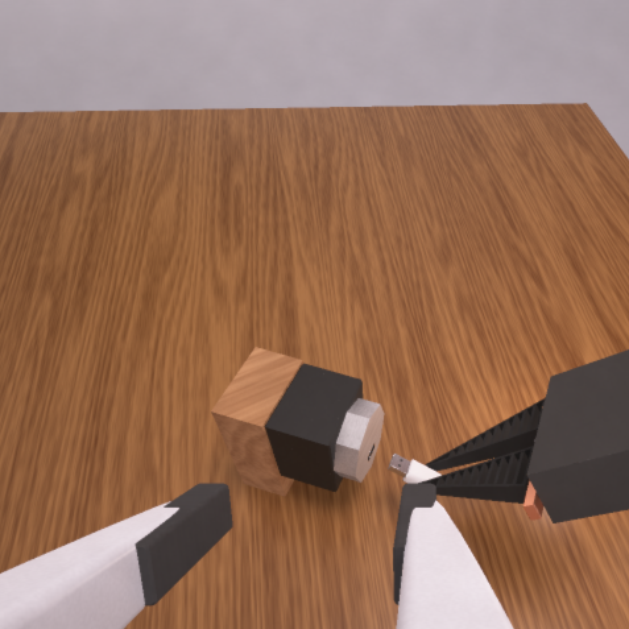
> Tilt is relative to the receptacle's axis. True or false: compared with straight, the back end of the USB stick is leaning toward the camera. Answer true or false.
false

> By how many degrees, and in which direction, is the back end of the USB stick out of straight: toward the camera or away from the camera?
17°, away from the camera

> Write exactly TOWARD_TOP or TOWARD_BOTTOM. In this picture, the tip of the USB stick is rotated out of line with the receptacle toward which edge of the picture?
TOWARD_TOP

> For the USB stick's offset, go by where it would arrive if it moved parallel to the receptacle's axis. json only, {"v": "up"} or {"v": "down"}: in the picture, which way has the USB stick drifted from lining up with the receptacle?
{"v": "down"}
